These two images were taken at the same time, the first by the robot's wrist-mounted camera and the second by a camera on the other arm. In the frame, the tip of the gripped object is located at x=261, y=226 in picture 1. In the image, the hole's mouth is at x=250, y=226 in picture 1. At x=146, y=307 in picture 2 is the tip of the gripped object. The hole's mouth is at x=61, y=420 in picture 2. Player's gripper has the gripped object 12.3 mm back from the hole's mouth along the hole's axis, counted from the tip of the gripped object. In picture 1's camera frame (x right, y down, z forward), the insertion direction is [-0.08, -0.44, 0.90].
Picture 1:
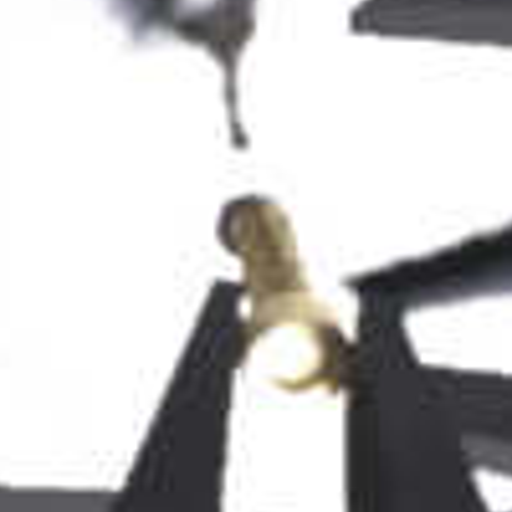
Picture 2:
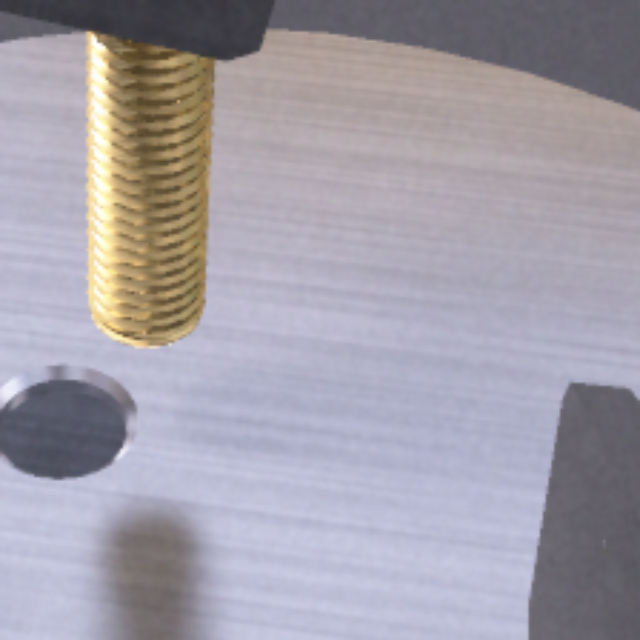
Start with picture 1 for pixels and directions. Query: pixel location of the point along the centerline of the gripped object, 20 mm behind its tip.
x=280, y=298

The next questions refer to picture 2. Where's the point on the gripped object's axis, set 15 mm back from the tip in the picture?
x=149, y=146

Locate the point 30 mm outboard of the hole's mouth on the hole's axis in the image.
x=44, y=100

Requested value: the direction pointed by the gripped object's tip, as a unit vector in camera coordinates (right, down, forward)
[0.00, 0.71, 0.70]

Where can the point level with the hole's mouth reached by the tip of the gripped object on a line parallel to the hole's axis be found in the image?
x=148, y=429

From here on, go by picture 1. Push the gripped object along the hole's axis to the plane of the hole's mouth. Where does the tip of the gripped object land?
x=254, y=185

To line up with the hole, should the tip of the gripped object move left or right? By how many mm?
1.4 mm left

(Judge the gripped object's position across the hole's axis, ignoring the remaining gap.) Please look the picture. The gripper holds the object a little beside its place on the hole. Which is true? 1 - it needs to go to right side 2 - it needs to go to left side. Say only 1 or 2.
2

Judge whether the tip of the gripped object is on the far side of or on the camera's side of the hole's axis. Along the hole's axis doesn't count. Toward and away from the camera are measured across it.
Camera's side

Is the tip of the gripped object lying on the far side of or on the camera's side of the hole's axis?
Camera's side

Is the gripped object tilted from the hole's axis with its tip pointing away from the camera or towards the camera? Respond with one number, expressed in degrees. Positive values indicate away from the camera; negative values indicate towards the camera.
1

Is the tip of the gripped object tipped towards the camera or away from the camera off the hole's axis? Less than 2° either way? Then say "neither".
neither

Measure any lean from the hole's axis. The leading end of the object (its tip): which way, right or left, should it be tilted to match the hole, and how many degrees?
Right, 2°

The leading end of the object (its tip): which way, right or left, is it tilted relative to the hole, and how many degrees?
Left, 2°

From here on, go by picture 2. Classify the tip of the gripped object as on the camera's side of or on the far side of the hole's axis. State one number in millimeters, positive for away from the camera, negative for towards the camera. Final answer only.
-1.1
